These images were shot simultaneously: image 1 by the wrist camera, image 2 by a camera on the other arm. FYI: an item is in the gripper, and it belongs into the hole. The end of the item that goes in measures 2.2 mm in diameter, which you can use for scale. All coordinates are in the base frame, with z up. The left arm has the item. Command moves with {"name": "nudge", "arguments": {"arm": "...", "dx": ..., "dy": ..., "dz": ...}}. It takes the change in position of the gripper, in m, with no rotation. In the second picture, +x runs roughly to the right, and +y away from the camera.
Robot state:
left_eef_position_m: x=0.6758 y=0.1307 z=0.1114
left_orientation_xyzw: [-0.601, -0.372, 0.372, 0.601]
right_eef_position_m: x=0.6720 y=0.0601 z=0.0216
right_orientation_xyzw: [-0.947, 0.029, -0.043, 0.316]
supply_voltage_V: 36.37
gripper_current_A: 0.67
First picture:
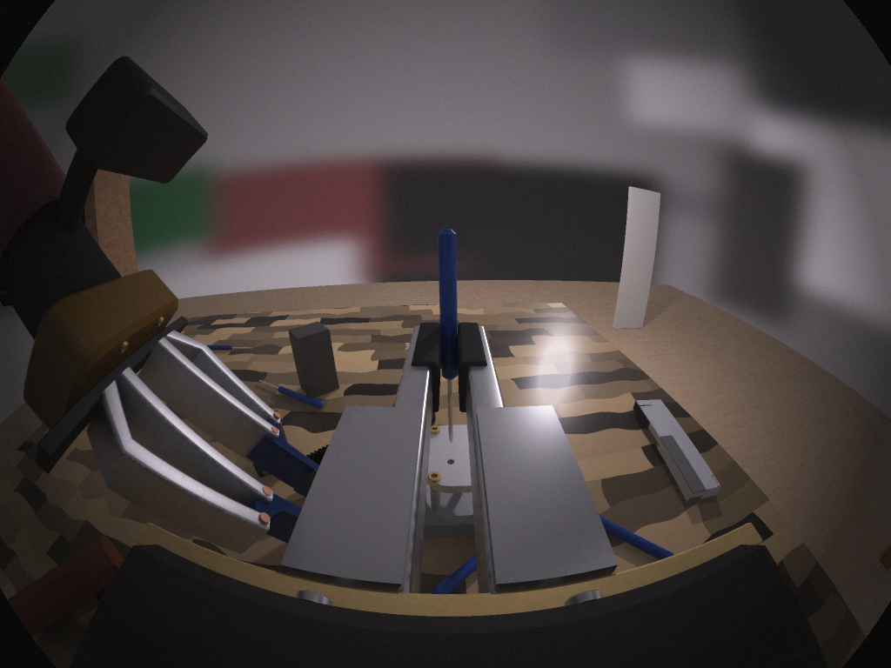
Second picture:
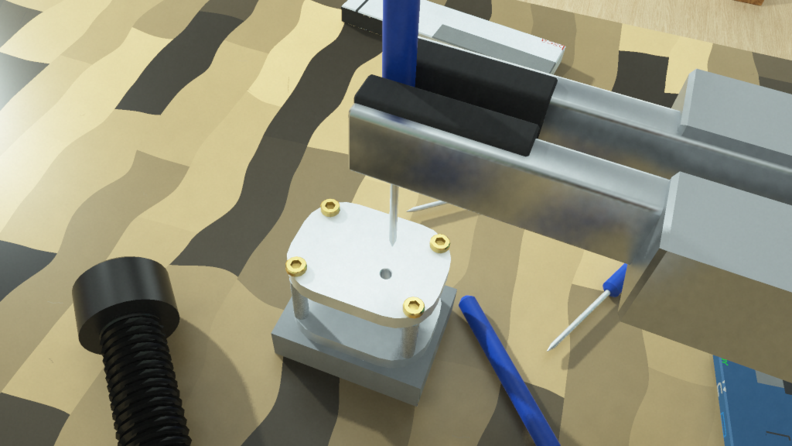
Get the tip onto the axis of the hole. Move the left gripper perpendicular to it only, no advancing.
{"name": "nudge", "arguments": {"arm": "left", "dx": -0.0011, "dy": 0.0003, "dz": 0.0000}}
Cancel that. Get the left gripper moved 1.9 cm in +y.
{"name": "nudge", "arguments": {"arm": "left", "dx": 0.0000, "dy": 0.0190, "dz": 0.0000}}
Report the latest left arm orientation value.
[-0.601, -0.372, 0.372, 0.601]
